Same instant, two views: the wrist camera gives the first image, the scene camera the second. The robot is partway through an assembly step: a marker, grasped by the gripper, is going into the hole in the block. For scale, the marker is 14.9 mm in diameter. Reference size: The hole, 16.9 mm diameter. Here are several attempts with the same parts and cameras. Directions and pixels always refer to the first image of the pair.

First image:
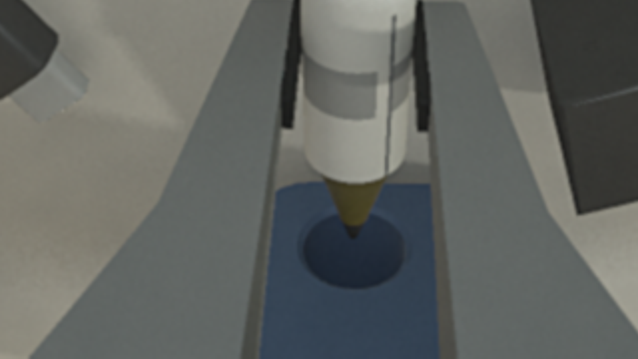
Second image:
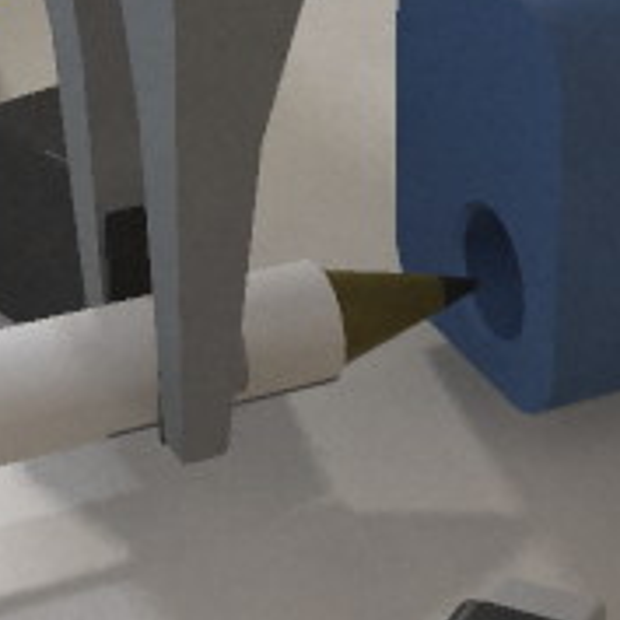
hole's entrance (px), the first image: [354, 245]
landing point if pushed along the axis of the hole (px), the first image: [352, 243]

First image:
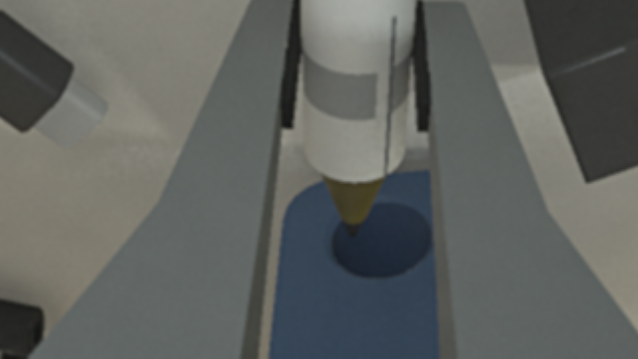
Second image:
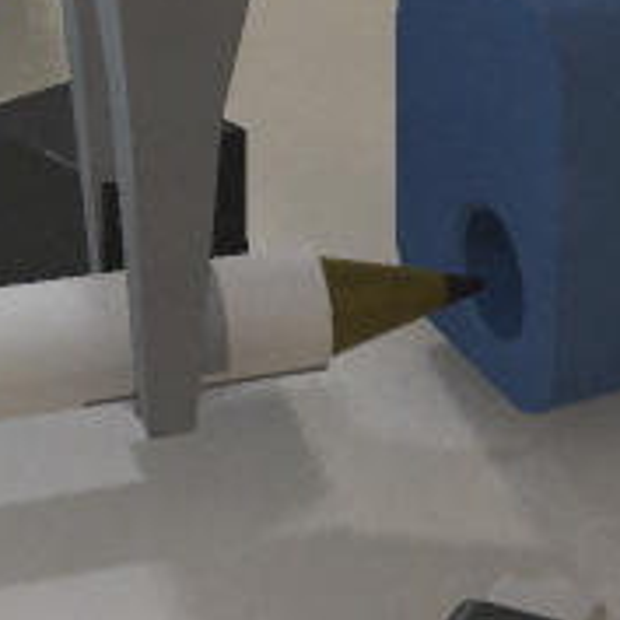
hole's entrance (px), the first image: [380, 235]
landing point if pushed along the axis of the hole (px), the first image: [354, 244]

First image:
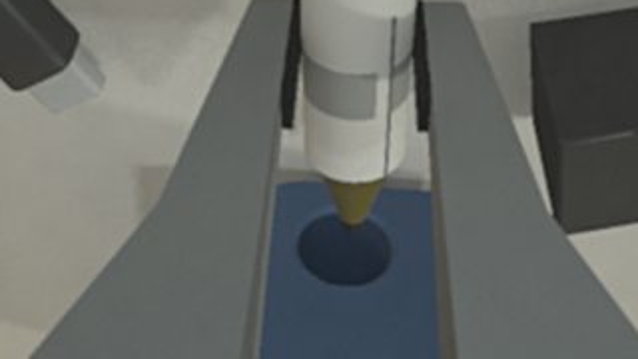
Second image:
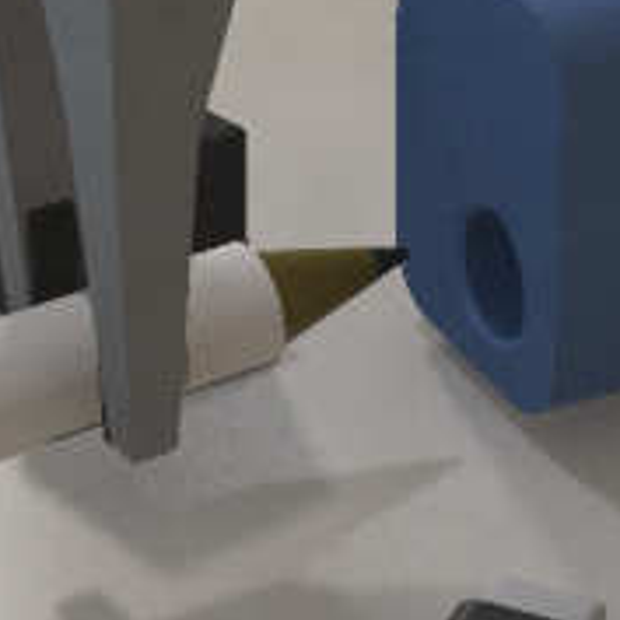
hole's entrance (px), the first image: [345, 244]
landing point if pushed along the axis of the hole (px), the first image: [344, 271]

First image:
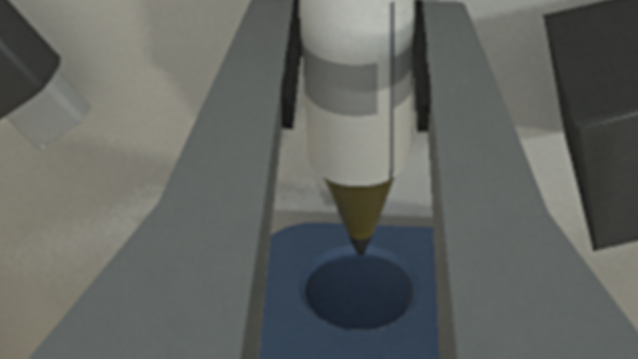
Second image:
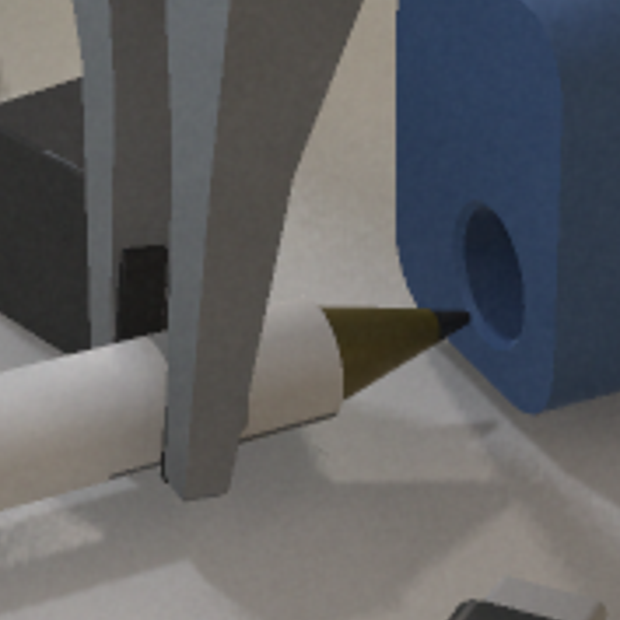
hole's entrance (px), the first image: [359, 286]
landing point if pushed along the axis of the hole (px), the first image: [360, 263]

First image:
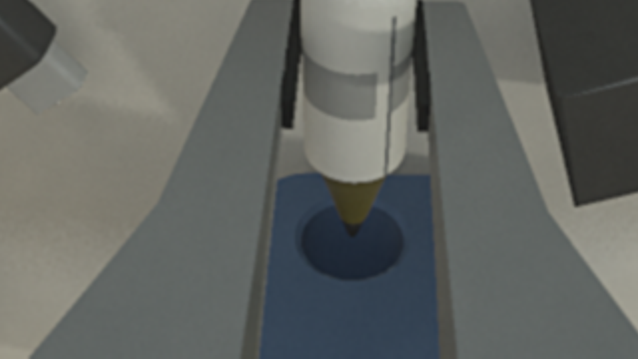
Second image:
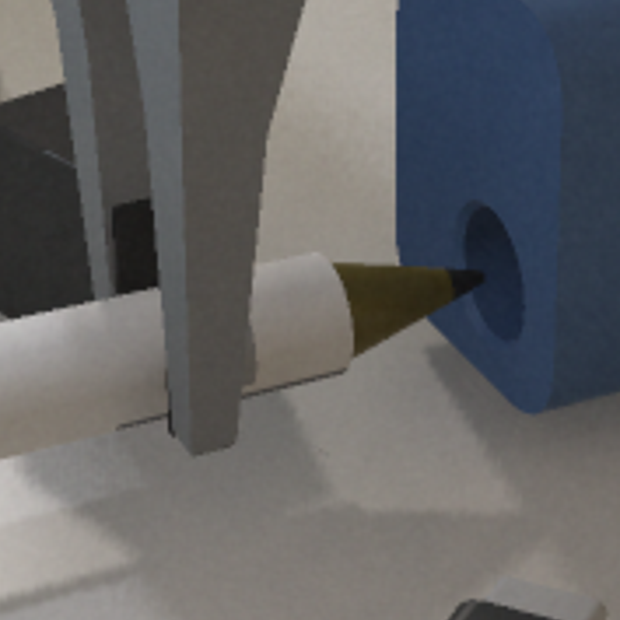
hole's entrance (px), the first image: [352, 236]
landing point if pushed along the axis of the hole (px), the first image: [352, 236]
